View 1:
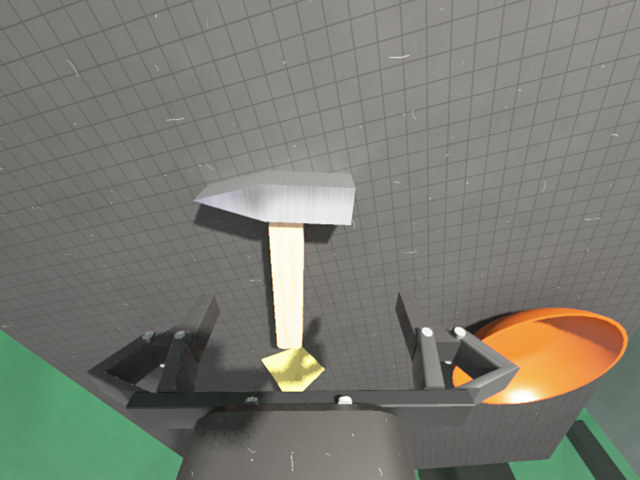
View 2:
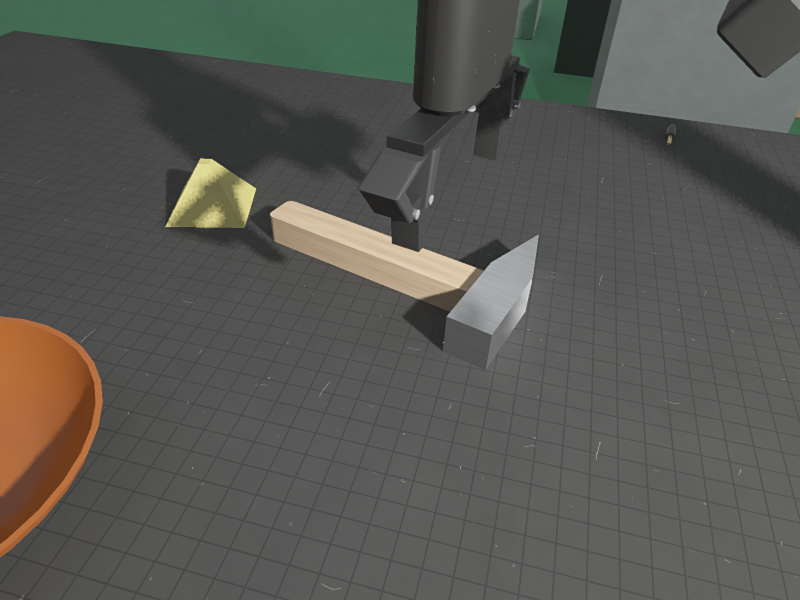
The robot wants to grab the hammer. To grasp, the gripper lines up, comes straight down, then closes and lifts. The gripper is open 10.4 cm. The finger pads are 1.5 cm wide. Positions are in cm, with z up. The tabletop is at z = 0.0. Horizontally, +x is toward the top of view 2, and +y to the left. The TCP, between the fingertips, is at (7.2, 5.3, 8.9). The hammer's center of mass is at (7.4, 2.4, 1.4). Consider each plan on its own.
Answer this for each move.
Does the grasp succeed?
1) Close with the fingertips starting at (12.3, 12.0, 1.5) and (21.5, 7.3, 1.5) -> No
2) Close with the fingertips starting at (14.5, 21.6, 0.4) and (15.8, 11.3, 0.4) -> No
